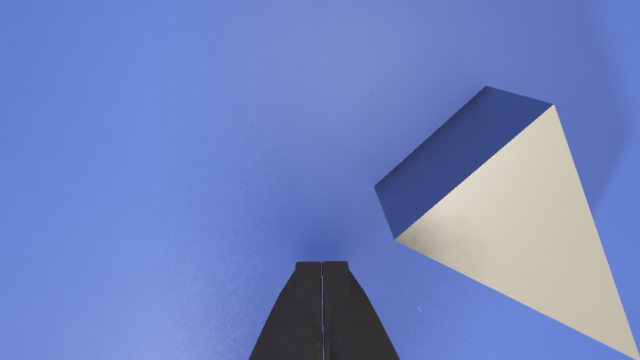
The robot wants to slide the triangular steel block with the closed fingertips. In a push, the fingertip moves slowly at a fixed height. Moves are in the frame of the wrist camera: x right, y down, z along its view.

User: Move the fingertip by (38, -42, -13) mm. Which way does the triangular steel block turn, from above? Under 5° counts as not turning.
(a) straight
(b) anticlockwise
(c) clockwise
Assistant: c

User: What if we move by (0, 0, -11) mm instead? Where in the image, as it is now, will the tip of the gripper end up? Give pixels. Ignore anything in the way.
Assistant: (321, 275)

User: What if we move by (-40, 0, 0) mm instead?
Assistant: (214, 269)

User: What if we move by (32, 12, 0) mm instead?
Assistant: (406, 301)
